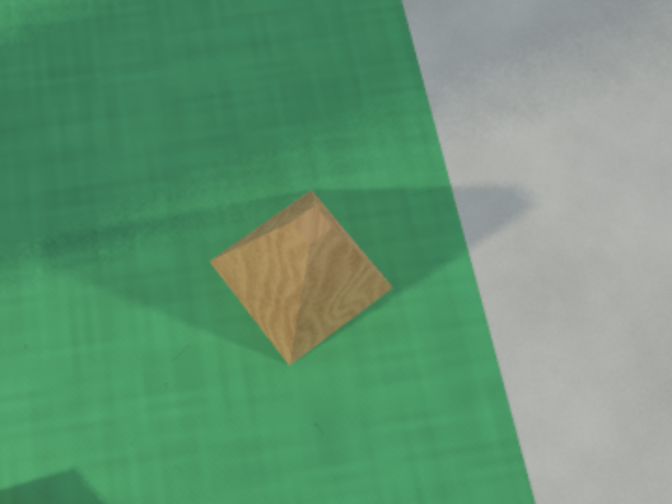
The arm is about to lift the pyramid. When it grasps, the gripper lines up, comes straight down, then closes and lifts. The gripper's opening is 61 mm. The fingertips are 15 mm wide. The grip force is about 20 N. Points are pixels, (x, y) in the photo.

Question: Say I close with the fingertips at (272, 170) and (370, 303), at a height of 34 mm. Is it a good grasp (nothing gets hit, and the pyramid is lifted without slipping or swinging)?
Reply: Yes
